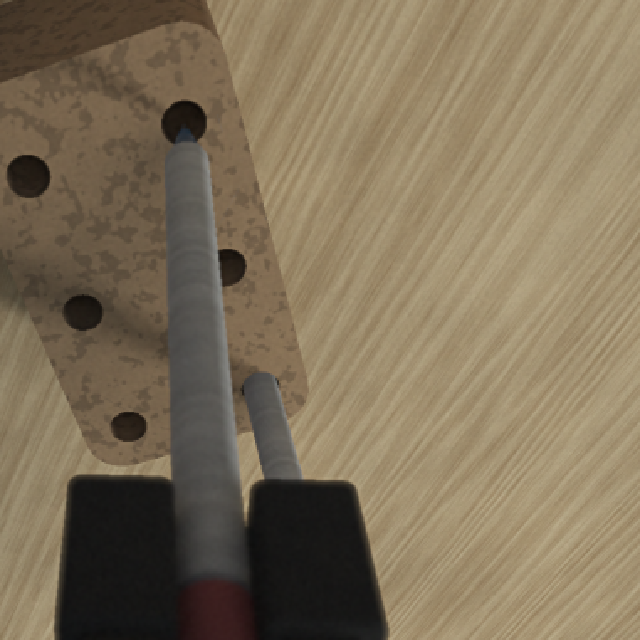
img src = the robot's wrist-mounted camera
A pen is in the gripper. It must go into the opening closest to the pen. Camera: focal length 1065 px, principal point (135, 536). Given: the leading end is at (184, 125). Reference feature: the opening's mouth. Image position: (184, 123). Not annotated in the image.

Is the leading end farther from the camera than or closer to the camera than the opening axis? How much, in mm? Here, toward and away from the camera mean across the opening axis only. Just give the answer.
0.0 mm
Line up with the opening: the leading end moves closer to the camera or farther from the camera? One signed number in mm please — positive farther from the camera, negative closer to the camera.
0.0
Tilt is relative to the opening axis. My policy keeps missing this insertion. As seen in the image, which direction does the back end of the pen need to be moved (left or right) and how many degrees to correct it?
Right, 3.6 degrees
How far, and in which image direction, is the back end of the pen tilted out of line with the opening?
3.6° to the left
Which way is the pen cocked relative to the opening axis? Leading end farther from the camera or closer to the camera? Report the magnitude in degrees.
Farther, 1.0°
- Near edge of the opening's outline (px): (178, 101)
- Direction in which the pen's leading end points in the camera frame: [0.01, -0.66, 0.75]
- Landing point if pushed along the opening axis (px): (183, 123)
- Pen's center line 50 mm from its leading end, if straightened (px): (215, 258)
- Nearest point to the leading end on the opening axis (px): (184, 125)
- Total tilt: 3.8°
